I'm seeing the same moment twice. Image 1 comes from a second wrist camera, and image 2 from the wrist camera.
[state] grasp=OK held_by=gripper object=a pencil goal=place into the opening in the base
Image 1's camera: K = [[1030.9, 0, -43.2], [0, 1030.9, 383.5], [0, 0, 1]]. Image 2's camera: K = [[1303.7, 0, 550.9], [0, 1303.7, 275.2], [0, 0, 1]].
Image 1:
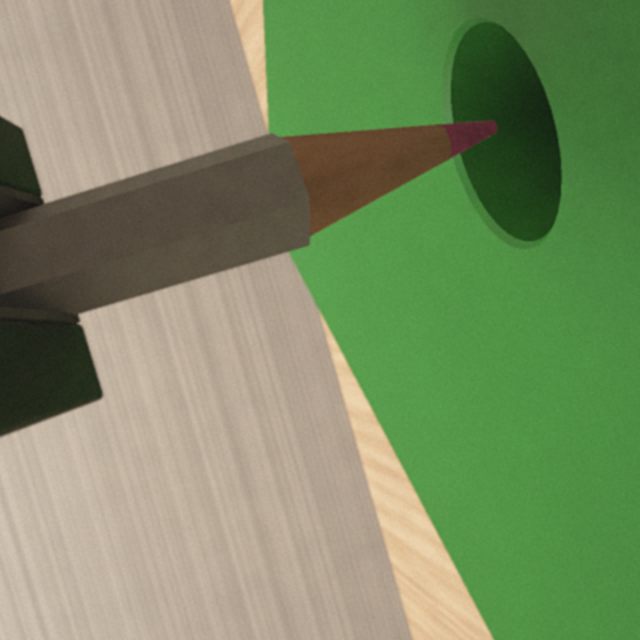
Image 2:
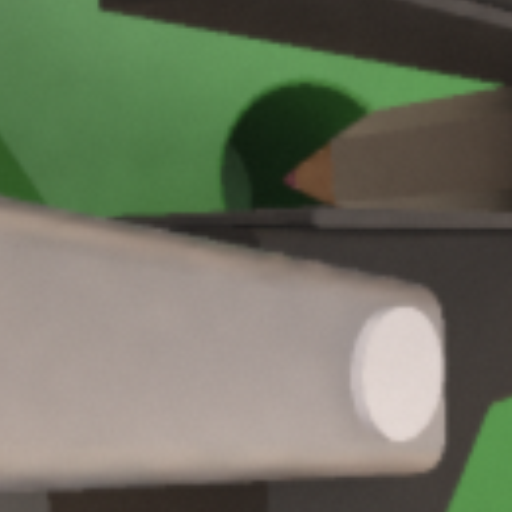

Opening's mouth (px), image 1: [496, 136]
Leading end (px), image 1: [494, 126]
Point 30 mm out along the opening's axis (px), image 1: [79, 265]
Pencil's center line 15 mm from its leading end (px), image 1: [273, 193]
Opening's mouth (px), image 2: [314, 179]
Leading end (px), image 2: [290, 179]
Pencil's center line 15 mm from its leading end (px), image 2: [387, 169]
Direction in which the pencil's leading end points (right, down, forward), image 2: [-0.61, -0.01, 0.80]
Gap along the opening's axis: 1.1 mm
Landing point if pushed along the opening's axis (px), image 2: [284, 180]
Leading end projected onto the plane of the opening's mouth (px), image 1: [510, 121]

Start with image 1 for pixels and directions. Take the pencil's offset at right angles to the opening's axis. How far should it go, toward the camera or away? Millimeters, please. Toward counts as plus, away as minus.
-2.6 mm
